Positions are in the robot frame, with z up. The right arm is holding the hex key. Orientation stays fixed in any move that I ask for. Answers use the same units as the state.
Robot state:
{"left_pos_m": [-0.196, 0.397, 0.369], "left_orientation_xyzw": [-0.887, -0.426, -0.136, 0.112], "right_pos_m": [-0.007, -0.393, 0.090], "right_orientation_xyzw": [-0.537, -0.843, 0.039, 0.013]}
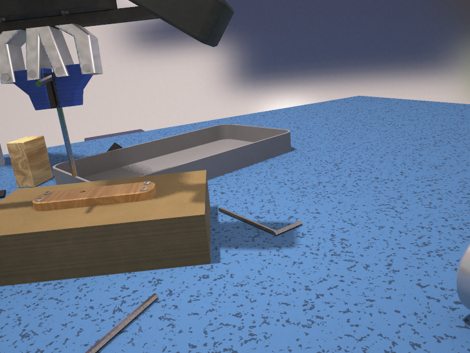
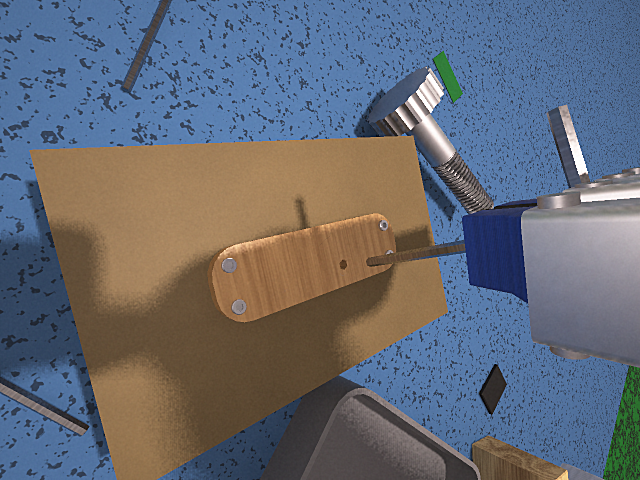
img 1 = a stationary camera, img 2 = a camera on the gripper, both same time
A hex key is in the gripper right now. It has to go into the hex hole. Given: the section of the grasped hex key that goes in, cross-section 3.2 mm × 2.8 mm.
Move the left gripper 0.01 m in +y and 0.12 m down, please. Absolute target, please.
[-0.196, 0.407, 0.249]

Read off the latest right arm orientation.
[-0.537, -0.843, 0.039, 0.013]
